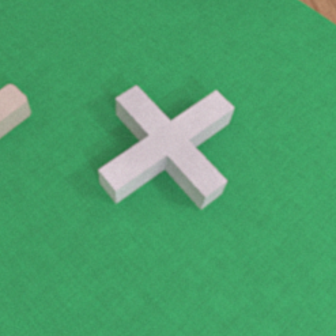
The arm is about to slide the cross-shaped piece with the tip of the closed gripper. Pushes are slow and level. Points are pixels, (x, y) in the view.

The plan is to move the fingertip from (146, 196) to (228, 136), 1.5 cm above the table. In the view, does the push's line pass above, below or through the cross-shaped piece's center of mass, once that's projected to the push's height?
Below it

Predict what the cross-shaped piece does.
It slides, and turns counterclockwise by about 50° (seen from above).
